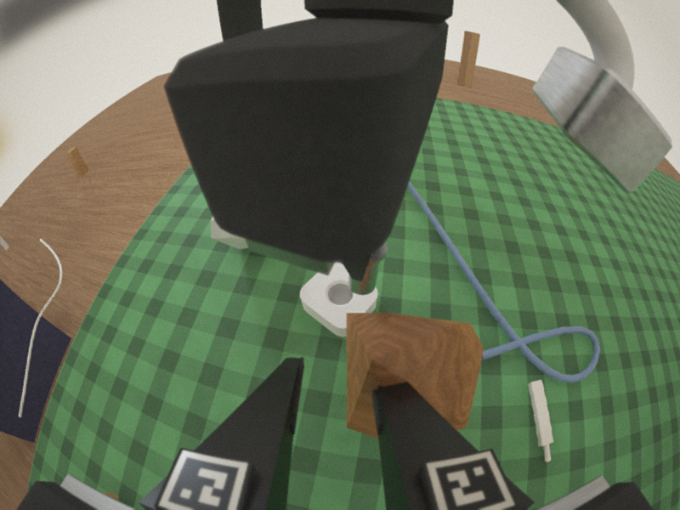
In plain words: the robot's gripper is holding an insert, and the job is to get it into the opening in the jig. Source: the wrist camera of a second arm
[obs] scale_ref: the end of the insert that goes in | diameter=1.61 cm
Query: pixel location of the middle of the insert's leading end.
[361, 284]
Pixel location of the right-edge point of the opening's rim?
[353, 292]
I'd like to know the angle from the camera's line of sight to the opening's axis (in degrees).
32°
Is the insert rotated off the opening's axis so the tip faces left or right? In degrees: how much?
Left, 3°
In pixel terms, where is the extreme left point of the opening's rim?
[327, 292]
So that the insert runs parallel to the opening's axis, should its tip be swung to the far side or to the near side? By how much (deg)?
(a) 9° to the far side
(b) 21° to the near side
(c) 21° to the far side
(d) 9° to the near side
a
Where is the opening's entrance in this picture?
[340, 292]
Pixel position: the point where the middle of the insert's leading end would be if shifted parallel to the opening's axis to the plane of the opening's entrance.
[360, 308]
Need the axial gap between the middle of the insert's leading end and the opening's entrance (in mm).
29.6 mm
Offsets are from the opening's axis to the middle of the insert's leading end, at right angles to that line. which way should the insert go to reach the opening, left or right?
left
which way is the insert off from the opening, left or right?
right
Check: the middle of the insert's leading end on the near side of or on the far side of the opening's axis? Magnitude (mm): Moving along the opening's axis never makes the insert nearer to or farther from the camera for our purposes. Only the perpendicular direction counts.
Near side, 12.5 mm
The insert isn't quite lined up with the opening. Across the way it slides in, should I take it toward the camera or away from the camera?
away
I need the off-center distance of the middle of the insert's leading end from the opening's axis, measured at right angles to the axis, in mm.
18.4 mm
